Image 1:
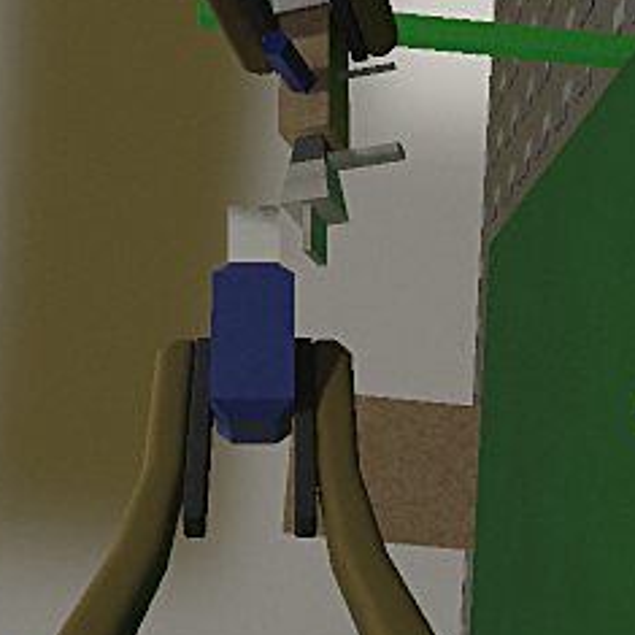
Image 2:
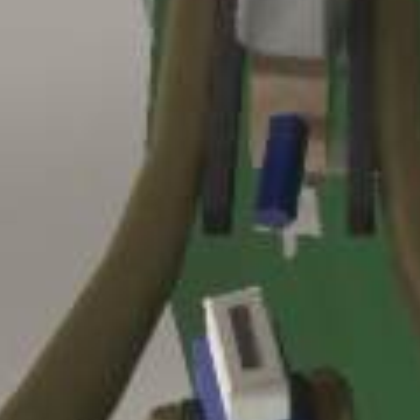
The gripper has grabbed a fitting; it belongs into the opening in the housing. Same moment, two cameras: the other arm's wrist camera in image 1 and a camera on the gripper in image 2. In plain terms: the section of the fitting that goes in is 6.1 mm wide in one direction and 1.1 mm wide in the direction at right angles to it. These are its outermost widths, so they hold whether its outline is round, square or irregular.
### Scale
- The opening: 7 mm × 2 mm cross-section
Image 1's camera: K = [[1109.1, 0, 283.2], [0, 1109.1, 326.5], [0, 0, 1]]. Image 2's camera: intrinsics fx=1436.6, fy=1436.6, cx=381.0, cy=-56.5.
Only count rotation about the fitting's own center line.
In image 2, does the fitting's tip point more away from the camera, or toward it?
away
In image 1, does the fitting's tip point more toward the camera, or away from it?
toward
